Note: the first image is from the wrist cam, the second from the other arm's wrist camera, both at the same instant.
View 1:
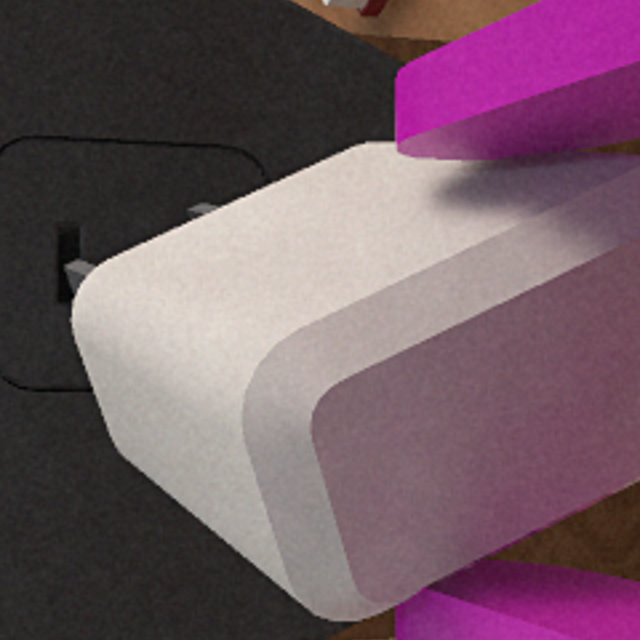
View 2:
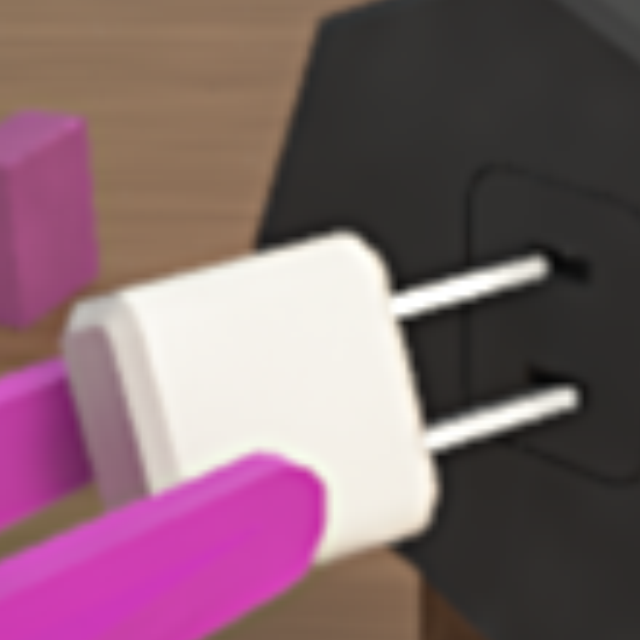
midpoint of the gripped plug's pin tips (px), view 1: [142, 265]
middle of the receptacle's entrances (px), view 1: [133, 265]
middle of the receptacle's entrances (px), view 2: [556, 327]
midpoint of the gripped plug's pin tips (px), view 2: [543, 332]
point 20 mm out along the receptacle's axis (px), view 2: [414, 396]
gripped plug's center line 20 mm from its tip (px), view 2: [366, 384]
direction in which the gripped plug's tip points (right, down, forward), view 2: [0.89, -0.28, 0.37]
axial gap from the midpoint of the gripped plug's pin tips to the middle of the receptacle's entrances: 0.0018 m
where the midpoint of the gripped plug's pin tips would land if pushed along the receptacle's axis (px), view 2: [555, 327]
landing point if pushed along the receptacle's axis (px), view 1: [133, 267]
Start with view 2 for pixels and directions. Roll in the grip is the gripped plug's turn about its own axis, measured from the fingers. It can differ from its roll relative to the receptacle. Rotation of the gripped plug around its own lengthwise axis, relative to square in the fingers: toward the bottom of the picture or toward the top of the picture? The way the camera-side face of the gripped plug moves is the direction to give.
up
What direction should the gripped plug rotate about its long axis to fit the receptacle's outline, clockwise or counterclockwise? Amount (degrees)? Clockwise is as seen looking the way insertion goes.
25° clockwise
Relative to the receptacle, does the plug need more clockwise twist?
Yes.
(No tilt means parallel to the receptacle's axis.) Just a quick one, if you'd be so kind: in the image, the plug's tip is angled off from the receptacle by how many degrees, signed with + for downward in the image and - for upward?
+8°
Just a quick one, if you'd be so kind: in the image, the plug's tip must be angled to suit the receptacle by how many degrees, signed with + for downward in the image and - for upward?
-8°
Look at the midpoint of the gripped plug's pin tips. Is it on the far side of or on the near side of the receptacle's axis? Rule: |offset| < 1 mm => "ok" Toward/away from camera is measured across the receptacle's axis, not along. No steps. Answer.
ok
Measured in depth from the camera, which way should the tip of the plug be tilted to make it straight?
Away from the camera
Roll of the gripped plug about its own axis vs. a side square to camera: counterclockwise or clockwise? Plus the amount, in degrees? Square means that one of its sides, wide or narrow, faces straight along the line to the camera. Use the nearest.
5° clockwise
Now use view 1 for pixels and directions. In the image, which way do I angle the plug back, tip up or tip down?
Tip down
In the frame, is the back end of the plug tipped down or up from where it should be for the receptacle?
down
